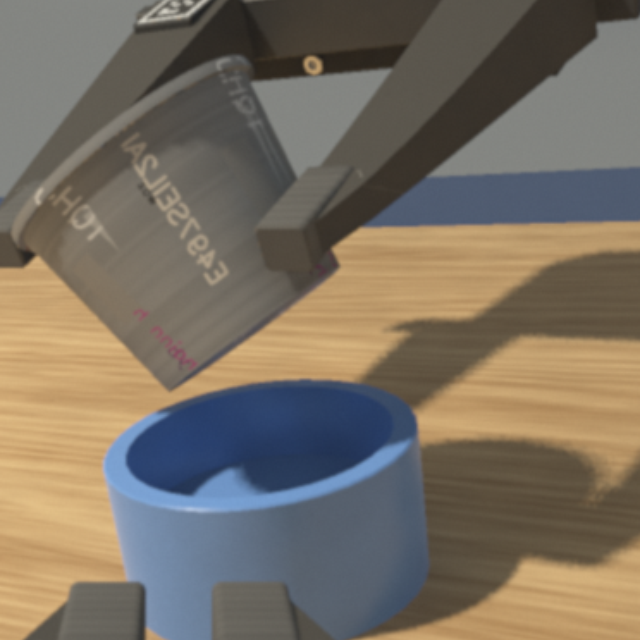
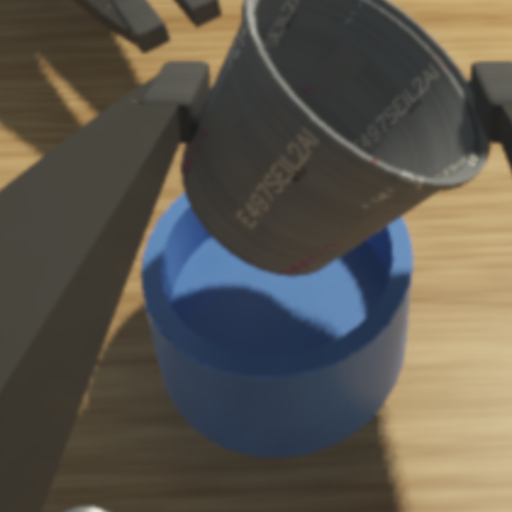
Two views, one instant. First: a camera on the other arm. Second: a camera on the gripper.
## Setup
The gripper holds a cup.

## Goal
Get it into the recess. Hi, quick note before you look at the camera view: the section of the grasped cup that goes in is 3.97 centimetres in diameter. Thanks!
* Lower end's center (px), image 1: [253, 330]
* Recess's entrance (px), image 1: [257, 436]
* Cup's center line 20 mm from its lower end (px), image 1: [192, 243]
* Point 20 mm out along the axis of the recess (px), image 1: [243, 340]
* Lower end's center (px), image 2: [266, 191]
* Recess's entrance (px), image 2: [278, 249]
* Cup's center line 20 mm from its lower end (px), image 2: [317, 131]
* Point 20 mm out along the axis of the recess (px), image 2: [274, 187]
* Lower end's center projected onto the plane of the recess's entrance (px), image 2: [272, 256]
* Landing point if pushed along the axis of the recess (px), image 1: [268, 433]
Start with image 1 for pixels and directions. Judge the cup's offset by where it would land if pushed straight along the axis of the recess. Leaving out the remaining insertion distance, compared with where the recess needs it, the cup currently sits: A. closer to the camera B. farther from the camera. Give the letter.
B
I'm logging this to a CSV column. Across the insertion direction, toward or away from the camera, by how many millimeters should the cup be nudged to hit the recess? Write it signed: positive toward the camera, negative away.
1
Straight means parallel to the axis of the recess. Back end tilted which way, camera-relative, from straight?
Away from the camera.
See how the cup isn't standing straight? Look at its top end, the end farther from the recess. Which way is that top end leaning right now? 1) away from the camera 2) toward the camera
1
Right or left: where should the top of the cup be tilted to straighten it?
right
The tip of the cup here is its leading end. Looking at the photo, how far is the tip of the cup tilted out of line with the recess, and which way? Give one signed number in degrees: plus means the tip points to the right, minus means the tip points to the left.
27°
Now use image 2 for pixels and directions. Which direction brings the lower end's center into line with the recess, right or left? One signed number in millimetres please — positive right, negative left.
2
